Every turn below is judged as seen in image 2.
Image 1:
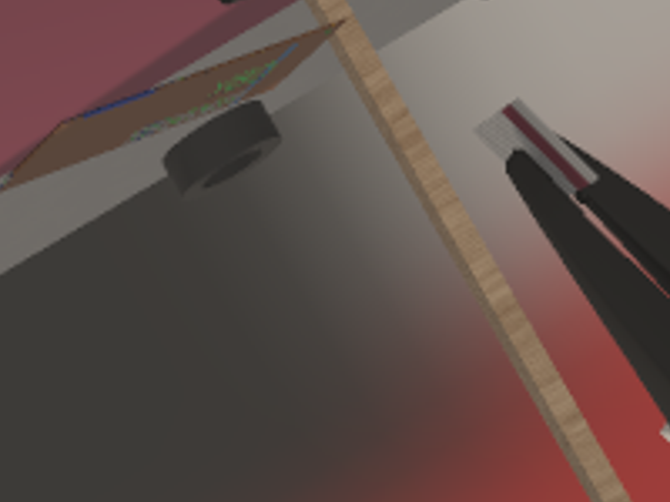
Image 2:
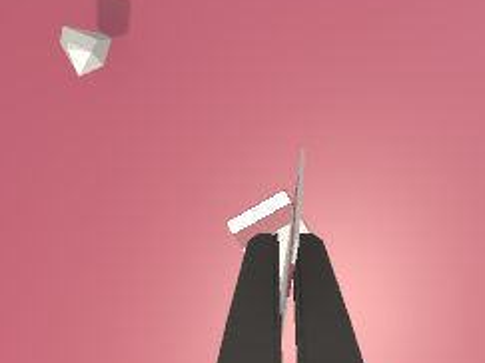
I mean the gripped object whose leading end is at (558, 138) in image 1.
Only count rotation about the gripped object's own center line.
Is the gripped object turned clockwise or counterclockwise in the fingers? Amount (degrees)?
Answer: Clockwise, 5.6 degrees

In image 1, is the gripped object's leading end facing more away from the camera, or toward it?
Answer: Toward

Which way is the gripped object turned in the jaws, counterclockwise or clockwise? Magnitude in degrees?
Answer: Clockwise, 5.6 degrees
